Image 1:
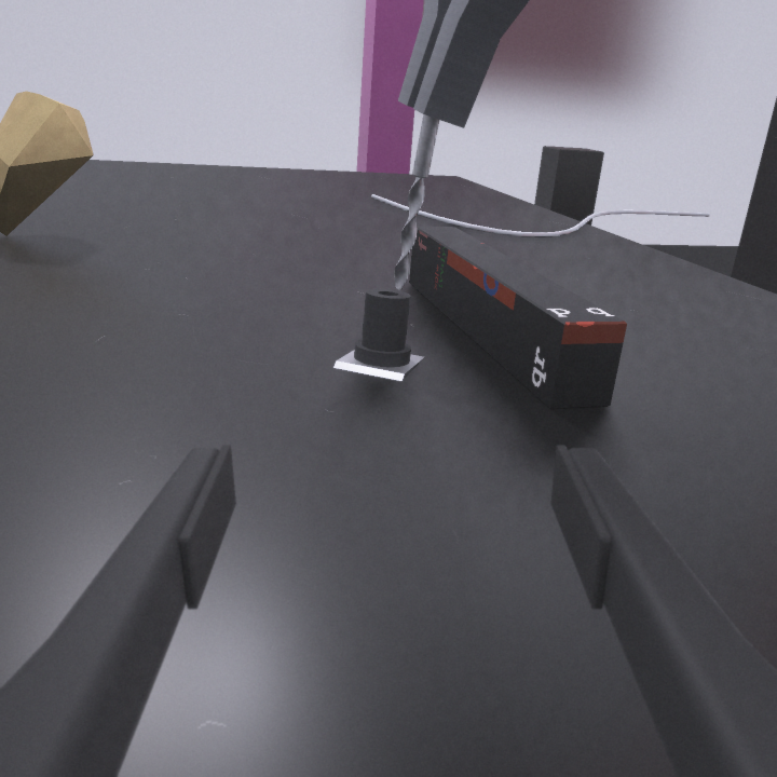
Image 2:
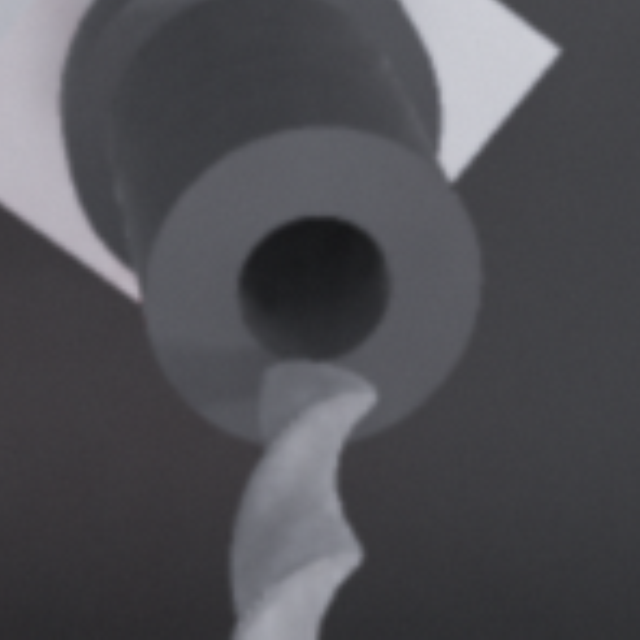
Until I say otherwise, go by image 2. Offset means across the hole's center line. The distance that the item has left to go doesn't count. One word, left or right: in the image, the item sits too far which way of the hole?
left

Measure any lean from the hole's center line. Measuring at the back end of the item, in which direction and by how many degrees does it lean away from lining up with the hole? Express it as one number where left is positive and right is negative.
+12°

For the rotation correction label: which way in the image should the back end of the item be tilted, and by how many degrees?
Right, 12°

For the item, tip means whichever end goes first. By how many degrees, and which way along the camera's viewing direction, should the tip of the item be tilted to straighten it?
4° toward the camera

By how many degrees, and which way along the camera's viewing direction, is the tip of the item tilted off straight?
4° away from the camera

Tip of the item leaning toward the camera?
No

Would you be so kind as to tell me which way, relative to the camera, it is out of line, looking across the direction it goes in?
Away from the camera

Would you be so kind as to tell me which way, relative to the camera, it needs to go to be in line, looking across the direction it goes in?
Toward the camera

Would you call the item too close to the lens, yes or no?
No
